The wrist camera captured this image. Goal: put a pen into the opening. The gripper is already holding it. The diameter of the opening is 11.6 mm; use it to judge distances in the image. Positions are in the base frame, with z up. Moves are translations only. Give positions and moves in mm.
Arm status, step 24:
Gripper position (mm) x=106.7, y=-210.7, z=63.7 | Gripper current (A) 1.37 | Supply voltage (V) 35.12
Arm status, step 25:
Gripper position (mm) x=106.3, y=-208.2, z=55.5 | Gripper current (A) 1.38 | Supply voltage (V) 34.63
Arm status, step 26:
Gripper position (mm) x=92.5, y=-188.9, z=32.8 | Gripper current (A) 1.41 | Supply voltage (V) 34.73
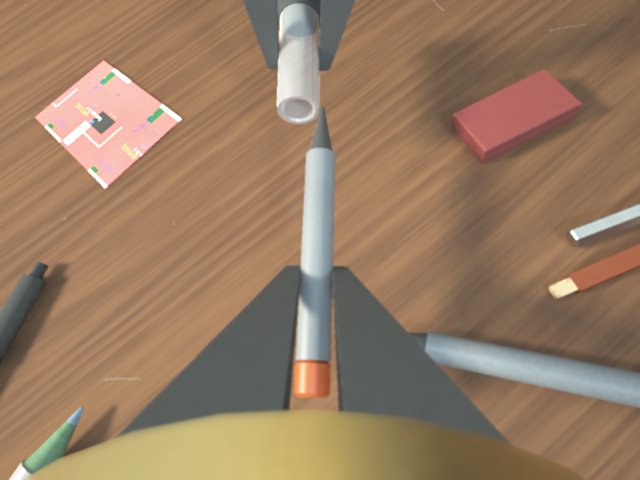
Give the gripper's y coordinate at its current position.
-188.9
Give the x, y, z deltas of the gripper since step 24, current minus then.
x=-14.2, y=21.8, z=-30.9
